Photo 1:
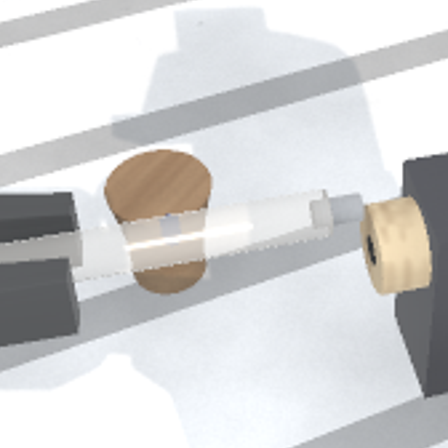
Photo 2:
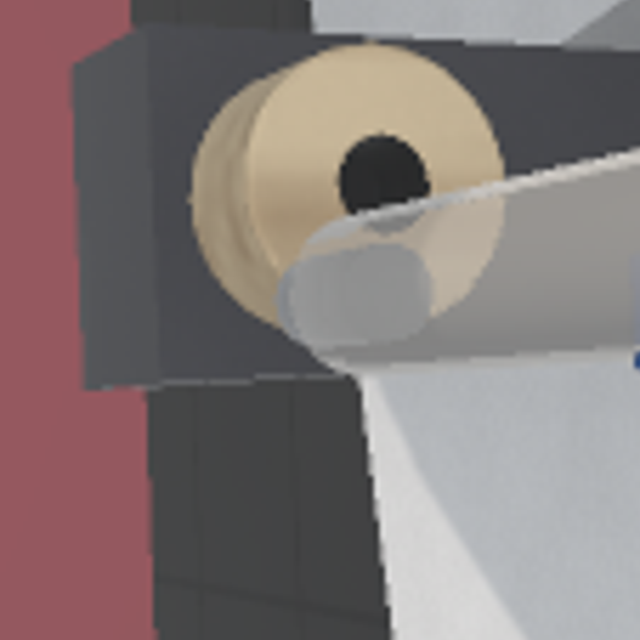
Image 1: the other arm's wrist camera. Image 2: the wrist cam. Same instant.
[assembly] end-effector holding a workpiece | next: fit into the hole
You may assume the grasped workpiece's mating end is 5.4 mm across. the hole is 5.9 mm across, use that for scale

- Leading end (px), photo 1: (361, 206)
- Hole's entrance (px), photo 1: (371, 250)
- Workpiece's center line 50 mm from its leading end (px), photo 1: (96, 253)
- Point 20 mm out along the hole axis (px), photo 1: (268, 270)
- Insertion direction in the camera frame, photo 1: [0.96, -0.16, 0.23]
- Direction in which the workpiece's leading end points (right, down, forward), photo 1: [0.96, -0.16, 0.22]
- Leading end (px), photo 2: (317, 302)
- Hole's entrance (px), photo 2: (384, 184)
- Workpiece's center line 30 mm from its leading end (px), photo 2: (591, 263)
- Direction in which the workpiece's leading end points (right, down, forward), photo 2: [-0.57, 0.10, 0.81]
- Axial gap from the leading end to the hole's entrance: 0.2 mm
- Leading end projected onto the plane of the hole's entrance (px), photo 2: (315, 302)
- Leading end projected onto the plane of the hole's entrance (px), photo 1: (362, 206)
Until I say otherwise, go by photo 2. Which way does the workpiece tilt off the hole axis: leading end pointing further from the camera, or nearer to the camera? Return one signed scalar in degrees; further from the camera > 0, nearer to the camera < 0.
0
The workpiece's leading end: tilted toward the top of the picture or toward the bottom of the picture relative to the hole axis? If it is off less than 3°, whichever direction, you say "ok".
ok
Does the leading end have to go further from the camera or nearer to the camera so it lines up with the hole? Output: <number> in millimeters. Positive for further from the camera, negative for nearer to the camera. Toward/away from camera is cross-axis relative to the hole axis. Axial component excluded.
6.2
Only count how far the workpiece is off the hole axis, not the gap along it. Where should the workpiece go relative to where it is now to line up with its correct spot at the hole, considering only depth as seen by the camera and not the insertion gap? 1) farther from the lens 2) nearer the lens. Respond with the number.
1
